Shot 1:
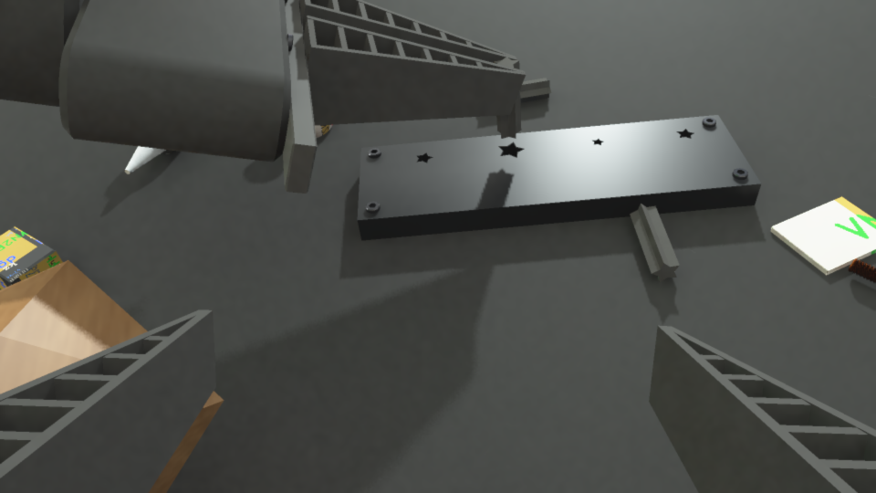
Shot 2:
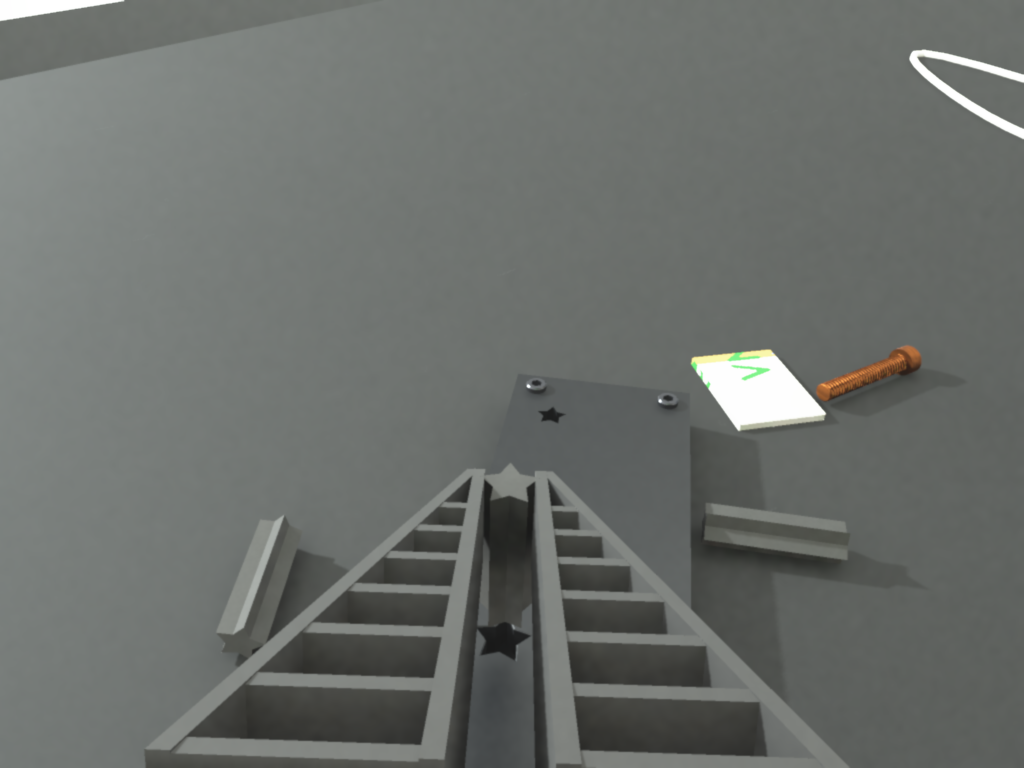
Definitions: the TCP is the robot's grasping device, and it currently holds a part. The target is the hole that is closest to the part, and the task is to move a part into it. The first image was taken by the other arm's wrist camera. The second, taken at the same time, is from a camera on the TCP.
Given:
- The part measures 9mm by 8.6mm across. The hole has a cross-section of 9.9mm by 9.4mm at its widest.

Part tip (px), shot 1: (509, 132)
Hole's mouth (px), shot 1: (510, 150)
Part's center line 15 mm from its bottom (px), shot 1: (507, 98)
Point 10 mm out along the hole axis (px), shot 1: (510, 128)
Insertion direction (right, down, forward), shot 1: [0.08, 0.72, 0.69]
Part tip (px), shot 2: (505, 609)
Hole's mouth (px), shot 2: (502, 637)
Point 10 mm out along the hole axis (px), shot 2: (503, 599)
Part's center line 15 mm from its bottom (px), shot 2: (507, 548)
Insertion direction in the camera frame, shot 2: [-0.02, 0.83, 0.56]
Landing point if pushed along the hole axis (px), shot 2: (504, 641)
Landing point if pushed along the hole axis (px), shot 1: (509, 151)
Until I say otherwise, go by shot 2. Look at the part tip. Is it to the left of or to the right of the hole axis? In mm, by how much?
0.4 mm right
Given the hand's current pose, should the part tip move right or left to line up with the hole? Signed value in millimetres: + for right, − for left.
-0.4
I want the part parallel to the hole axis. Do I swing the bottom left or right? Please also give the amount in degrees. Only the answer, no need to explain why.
0 degrees
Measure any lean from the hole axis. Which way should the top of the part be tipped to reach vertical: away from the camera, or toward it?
away
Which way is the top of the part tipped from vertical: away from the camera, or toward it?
toward
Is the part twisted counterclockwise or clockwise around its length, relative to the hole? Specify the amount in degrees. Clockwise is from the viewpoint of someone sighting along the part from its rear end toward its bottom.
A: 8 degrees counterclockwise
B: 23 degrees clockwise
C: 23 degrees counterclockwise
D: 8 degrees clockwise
A
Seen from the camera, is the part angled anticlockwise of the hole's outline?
Yes
